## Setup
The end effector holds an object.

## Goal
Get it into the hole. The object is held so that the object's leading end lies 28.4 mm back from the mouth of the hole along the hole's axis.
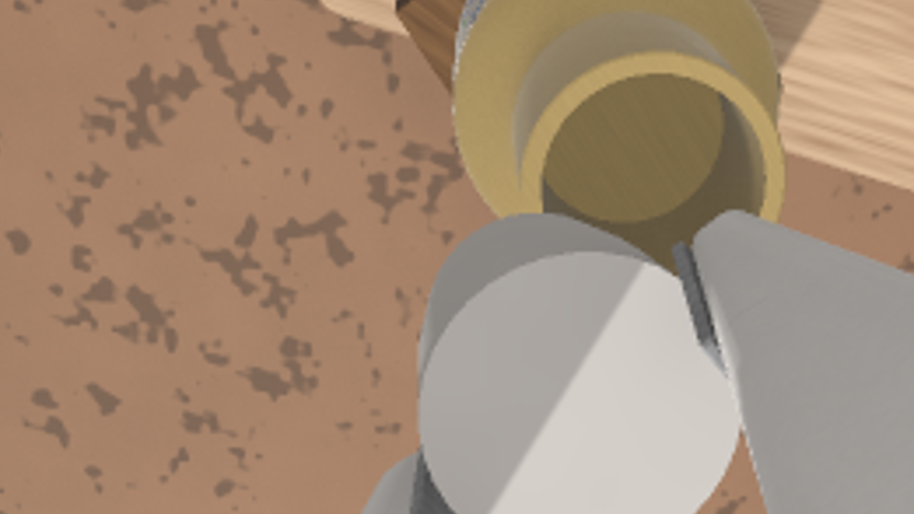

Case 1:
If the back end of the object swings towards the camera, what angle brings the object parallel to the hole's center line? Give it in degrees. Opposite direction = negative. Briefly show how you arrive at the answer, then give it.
Leading end at (533, 318)
30 mm back along its center line: (572, 392)
If it were straight, that would be at (545, 416)
The difference has a component of 15.8 px towards the camera
At about 8.82 px/mm, that's 15.8 / 8.82 = 1.8 mm
Its back end leans asin(1.8 / 30) = 3° that way, so its leading end points away from the camera
Answer: -3
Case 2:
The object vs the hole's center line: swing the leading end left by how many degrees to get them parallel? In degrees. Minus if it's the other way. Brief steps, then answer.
Leading end at (533, 318)
30 mm back along its center line: (572, 392)
If it were straight, that would be at (545, 416)
The difference has a component of 32.5 px right
At about 9.61 px/mm, that's 32.5 / 9.61 = 3.4 mm
Its back end leans asin(3.4 / 30) = 7° that way, so its leading end points left
Answer: -7
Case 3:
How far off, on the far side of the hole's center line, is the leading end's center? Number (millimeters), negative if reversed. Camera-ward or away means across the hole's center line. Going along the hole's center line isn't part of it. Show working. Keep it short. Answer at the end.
Leading end at (533, 318), hole at (653, 186)
Gap along the axis ≈ 28.4 mm
Pushed straight in, it lands at (526, 250)
Its miss has a component of 26.1 px away from the camera
Scale that way ≈ 6.8 px/mm
Offset = 26.1 / 6.8 = 3.8 mm
Answer: +3.8
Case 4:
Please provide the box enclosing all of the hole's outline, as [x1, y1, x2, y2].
[541, 73, 765, 293]
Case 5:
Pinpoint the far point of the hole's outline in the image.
(679, 289)
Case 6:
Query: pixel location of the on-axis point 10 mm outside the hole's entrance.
(662, 206)
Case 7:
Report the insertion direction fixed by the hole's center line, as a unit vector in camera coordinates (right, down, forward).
[-0.03, -0.38, 0.92]
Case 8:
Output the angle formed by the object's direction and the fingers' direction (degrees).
10°
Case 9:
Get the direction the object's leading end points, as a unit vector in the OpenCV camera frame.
[-0.12, -0.30, 0.95]
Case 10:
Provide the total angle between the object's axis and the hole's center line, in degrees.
7°
